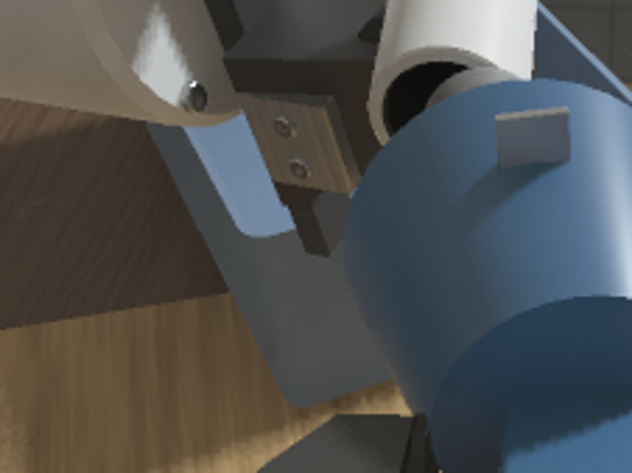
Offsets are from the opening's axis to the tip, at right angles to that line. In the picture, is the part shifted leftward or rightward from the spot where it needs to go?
It's shifted rightward.
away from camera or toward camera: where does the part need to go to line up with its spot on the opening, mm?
away from camera, 2.2 mm
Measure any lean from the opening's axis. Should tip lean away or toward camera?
toward
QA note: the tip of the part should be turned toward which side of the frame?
Right
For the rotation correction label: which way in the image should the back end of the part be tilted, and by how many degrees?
Left, 11°
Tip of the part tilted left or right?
Left
